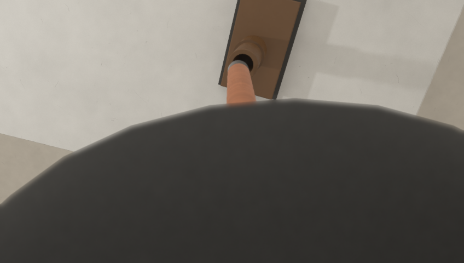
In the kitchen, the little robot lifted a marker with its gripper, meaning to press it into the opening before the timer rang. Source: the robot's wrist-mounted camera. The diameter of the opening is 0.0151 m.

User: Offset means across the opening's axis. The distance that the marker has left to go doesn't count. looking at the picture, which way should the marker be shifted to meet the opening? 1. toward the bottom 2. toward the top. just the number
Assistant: 2
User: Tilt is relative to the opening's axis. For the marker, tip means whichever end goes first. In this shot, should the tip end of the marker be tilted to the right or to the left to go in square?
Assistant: It should be tilted to the right.
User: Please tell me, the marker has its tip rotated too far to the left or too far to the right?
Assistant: Too far to the left.
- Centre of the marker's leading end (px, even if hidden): (238, 70)
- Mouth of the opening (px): (242, 64)
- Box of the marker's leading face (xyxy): [229, 61, 247, 79]
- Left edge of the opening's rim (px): (232, 64)
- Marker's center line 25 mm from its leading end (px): (239, 79)
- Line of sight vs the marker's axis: 12.3°
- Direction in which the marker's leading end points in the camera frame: [0.00, -0.39, 0.92]
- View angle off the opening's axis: 12.1°
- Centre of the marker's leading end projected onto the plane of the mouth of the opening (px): (239, 68)
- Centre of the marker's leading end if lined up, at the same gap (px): (241, 67)
